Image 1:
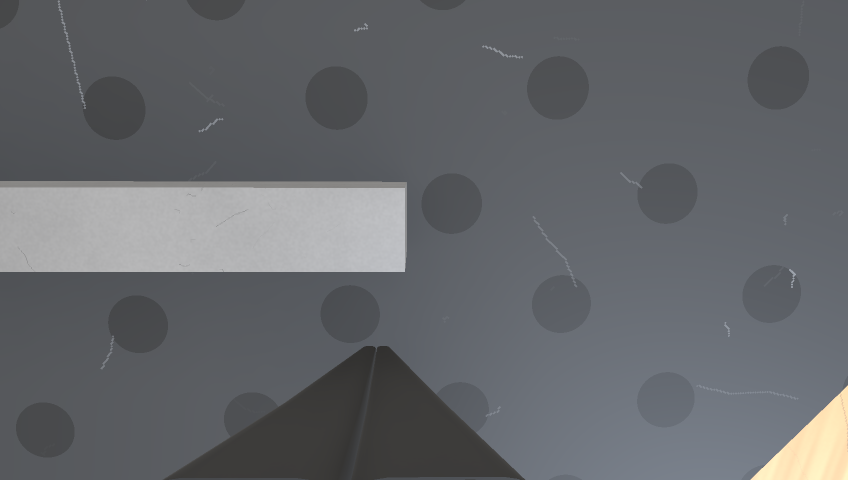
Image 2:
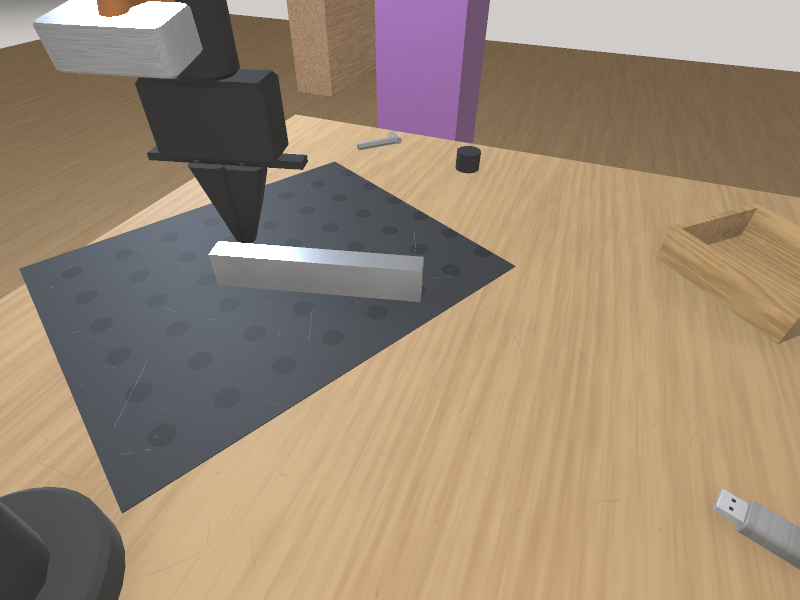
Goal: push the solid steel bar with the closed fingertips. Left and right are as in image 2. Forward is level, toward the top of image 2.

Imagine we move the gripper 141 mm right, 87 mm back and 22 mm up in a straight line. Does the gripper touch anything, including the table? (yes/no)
yes
